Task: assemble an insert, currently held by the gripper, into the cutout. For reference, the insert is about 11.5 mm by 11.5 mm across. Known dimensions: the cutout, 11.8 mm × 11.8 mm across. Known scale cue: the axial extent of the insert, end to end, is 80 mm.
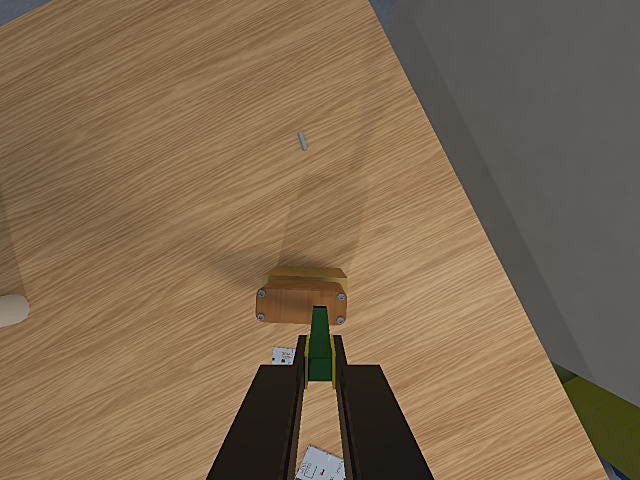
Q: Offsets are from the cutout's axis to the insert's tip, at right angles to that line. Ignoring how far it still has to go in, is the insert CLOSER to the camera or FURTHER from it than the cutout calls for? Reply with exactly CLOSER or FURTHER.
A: CLOSER
